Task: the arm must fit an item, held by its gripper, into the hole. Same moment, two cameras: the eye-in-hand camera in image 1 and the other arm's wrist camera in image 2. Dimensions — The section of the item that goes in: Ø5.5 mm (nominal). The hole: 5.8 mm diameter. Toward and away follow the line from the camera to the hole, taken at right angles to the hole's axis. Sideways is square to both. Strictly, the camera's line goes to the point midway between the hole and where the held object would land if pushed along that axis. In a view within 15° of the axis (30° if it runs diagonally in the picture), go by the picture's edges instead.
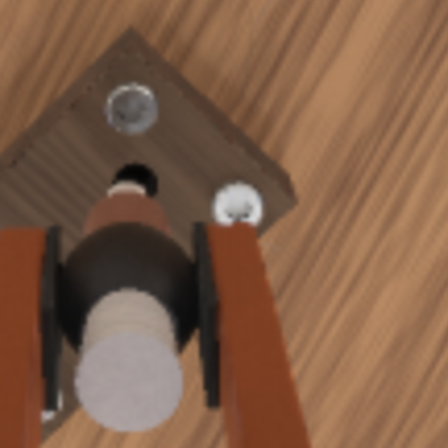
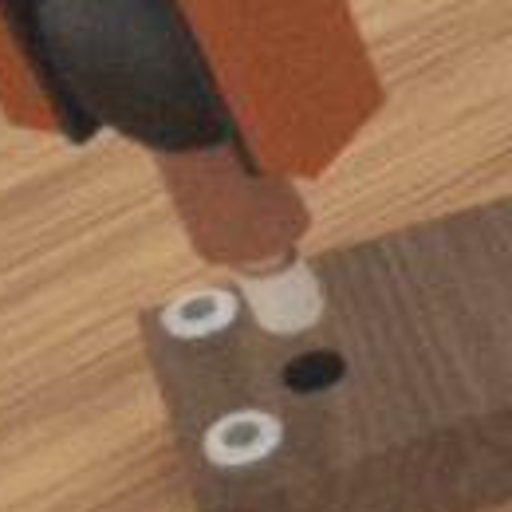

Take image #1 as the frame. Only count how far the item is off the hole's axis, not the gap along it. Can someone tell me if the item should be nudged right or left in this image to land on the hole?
It should be nudged right.
